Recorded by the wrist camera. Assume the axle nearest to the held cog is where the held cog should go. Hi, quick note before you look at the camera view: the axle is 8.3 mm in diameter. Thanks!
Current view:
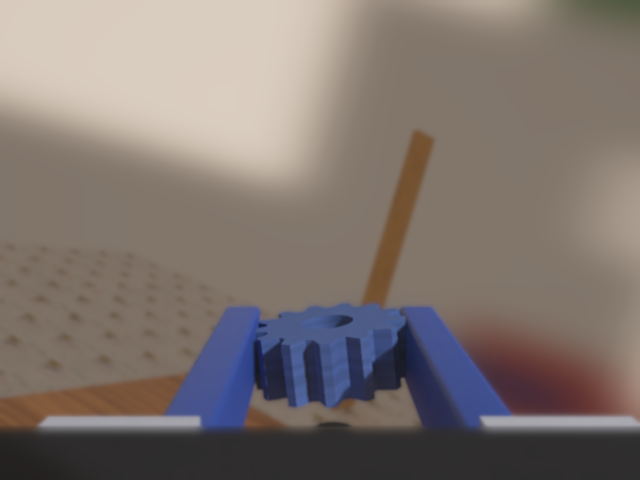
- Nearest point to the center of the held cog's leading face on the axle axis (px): (333, 382)
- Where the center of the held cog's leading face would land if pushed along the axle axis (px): (333, 423)
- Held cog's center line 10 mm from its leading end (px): (328, 331)
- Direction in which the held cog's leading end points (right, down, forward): [0.10, 0.99, 0.13]
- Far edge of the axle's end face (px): (333, 421)
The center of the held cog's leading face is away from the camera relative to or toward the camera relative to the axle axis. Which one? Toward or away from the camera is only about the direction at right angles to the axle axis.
Away
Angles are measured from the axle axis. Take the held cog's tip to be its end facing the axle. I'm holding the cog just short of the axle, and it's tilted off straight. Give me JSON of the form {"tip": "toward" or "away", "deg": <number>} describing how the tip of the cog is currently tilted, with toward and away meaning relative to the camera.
{"tip": "away", "deg": 2.6}
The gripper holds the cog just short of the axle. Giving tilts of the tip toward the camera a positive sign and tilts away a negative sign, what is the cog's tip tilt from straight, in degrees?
-2.6°
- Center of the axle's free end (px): (333, 428)
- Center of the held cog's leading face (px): (333, 378)
